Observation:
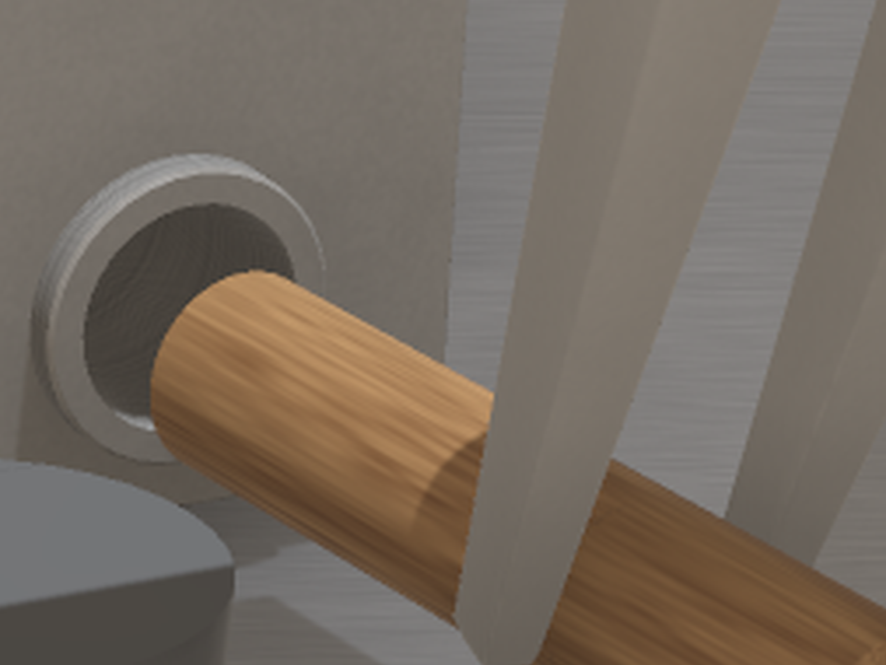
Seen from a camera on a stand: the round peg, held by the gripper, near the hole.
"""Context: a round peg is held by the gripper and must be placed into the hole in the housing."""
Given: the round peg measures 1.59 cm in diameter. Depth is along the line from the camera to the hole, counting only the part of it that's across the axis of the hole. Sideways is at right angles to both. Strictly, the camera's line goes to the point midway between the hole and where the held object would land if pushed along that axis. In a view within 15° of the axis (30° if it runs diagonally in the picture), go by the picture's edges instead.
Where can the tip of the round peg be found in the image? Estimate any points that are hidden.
(235, 371)
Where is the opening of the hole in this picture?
(190, 318)
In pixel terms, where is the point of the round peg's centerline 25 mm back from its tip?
(434, 485)
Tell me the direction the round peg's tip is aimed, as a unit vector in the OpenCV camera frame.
[-0.62, -0.21, 0.76]
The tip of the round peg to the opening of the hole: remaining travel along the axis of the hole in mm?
8 mm
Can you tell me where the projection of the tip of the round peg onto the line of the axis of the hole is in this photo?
(239, 354)
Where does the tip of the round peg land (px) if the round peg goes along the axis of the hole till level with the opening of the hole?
(187, 334)
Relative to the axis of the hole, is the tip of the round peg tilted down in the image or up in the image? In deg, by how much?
5° down
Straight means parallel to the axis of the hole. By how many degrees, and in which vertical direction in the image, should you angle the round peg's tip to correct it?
5° up
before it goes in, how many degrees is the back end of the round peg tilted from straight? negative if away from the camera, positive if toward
-6°
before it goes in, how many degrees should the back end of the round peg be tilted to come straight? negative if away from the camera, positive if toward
+6°
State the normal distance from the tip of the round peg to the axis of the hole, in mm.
1
